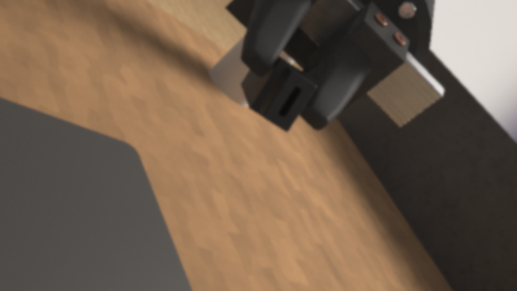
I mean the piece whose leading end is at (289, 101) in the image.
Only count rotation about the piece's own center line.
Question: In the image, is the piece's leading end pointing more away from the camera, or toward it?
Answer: Toward
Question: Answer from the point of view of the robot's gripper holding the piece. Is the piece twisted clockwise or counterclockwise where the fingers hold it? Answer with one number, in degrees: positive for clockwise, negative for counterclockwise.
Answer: 11
